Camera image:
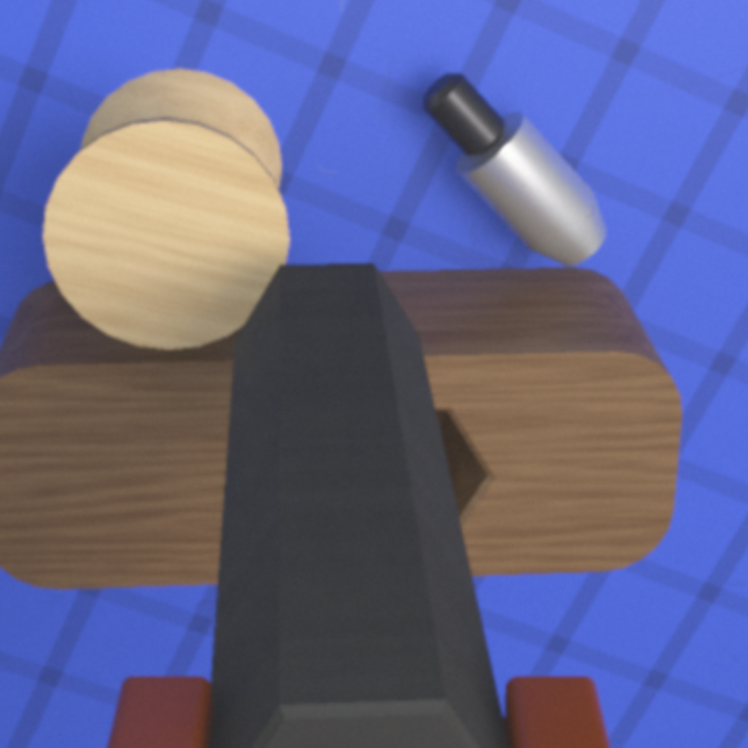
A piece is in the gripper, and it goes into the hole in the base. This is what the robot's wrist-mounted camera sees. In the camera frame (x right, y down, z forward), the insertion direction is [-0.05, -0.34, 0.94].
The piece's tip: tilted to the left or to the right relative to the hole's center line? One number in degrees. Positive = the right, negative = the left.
0

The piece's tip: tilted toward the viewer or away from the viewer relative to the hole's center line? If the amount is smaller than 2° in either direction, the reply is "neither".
neither

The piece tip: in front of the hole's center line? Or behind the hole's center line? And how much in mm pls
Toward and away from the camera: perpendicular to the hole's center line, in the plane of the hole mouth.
in front, 32.1 mm

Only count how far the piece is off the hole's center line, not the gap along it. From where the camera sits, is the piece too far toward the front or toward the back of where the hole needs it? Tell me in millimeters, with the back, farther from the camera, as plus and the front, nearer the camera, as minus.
-32.1 mm

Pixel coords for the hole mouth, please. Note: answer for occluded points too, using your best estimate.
[403, 480]

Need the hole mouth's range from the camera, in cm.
24.4 cm

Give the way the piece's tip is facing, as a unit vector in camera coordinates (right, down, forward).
[-0.05, -0.33, 0.94]

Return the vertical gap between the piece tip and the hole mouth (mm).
8.2 mm

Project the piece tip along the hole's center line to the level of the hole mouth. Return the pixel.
[325, 313]

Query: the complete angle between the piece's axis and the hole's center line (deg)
1°

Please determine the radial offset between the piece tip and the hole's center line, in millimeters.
33.4 mm
